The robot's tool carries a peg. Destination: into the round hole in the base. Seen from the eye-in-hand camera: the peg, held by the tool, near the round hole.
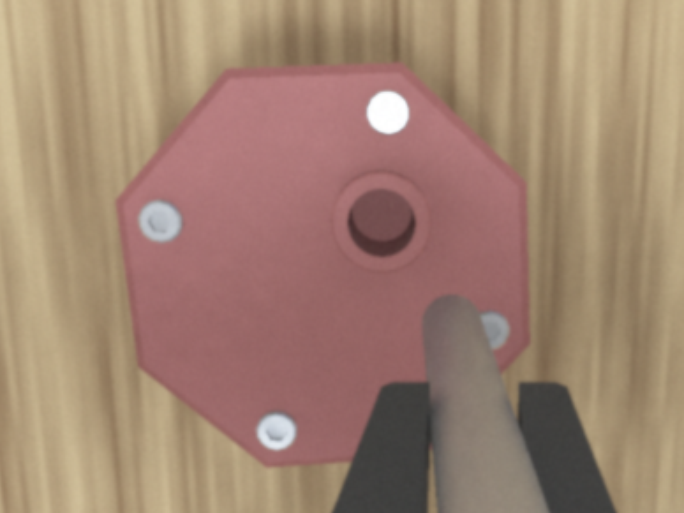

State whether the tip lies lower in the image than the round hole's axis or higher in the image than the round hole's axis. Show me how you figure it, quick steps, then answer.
Tip at x=451, y=321, round hole at x=381, y=223
Gap along the axis ≈ 11.9 mm
Pushed straight in, it lands at x=445, y=306
Its miss has a component of 83.9 px down in the image
Scale that way ≈ 6.44 px/mm
Offset = 83.9 / 6.44 = 13.0 mm
So: lower
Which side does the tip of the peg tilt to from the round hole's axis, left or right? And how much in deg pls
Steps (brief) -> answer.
Tip at x=451, y=321
50 mm back along its center line: x=478, y=450
If it were straight, that would be at x=490, y=430
The difference has a component of 11.7 px left
At about 10.79 px/mm, that's 11.7 / 10.79 = 1.1 mm
Its tail end leans asin(1.1 / 50) = 1° that way, so its tip points right
So: right, 1°
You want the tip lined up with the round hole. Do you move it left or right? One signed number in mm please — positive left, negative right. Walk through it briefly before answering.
Tip at x=451, y=321, round hole at x=381, y=223
Gap along the axis ≈ 11.9 mm
Pushed straight in, it lands at x=445, y=306
Its miss has a component of 62.5 px right
Scale that way ≈ 6.47 px/mm
Offset = 62.5 / 6.47 = 9.7 mm
So: 9.7
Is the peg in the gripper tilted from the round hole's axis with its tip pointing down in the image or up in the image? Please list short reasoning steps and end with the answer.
Tip at x=451, y=321
50 mm back along its center line: x=478, y=450
If it were straight, that would be at x=490, y=430
The difference has a component of 19.2 px down in the image
At about 10.28 px/mm, that's 19.2 / 10.28 = 1.9 mm
Its tail end leans asin(1.9 / 50) = 2° that way, so its tip points up in the image
So: up
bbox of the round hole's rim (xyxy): [347, 188, 415, 257]
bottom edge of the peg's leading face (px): x=451, y=342
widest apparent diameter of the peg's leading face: 43 px
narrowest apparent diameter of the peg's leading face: 41 px
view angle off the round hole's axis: 6°
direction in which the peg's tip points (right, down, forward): [-0.07, -0.29, 0.95]
